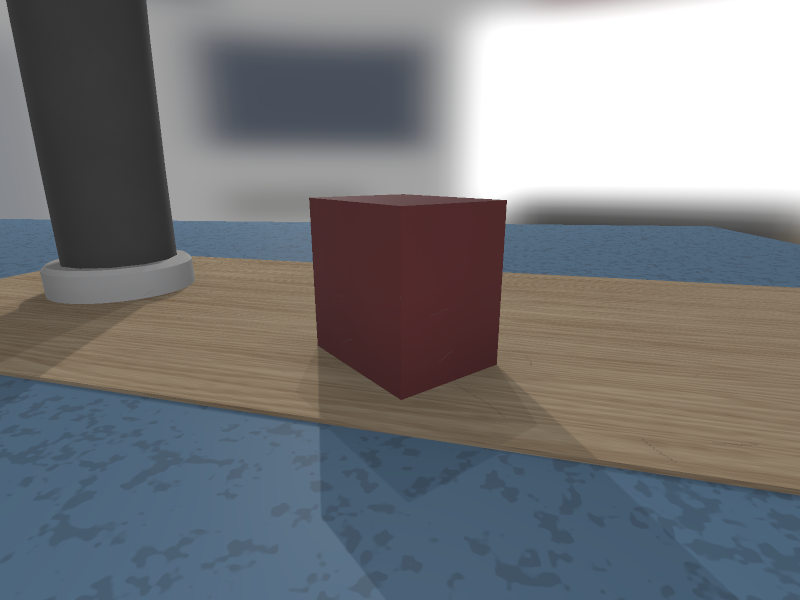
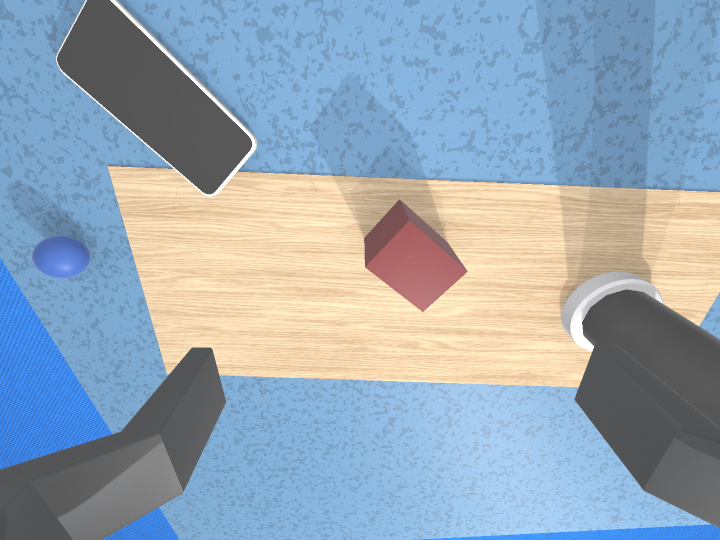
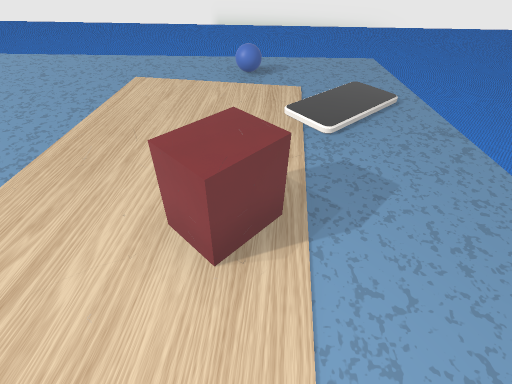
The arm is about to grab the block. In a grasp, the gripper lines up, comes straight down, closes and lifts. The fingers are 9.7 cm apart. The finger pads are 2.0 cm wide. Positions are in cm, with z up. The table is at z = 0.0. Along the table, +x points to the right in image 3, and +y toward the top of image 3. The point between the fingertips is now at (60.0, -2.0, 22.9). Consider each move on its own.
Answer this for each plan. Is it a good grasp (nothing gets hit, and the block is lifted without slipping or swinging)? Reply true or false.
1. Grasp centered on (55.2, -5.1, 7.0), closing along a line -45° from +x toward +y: false
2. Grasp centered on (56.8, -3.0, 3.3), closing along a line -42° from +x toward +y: true
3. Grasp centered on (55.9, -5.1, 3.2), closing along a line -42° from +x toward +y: true
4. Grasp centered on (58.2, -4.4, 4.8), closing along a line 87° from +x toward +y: false
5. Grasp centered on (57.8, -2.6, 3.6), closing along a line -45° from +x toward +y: true
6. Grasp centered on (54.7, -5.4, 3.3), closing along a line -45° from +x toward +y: true
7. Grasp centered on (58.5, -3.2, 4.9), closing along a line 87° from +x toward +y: false
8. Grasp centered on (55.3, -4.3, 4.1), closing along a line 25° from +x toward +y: true
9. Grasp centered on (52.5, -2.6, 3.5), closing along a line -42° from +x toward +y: false
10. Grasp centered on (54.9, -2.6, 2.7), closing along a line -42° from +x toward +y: true
